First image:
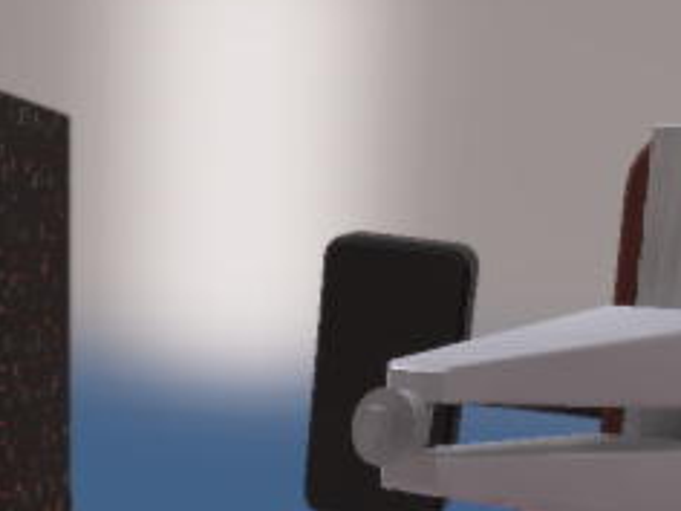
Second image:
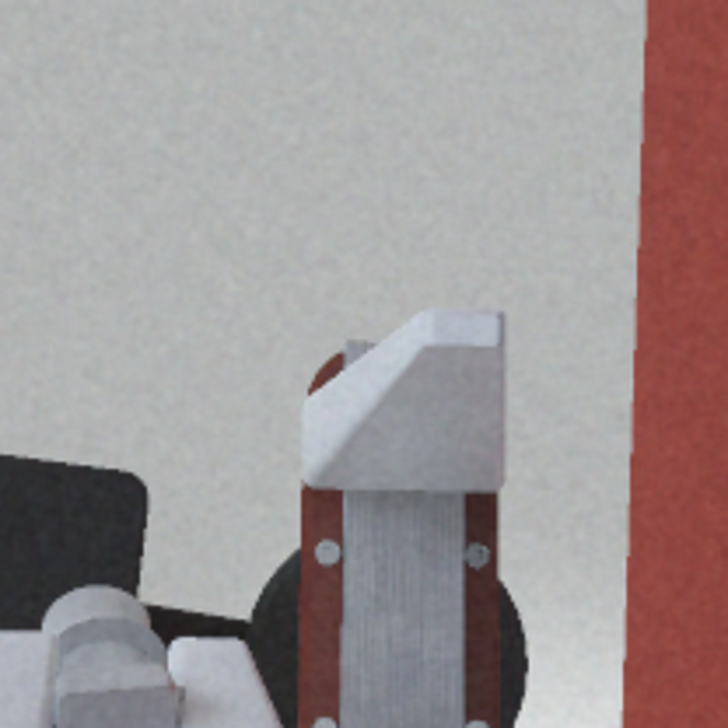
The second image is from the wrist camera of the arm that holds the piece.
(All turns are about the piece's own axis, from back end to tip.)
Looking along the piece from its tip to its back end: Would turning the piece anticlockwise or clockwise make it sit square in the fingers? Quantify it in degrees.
Anticlockwise, 6 deg

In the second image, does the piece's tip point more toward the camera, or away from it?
Away
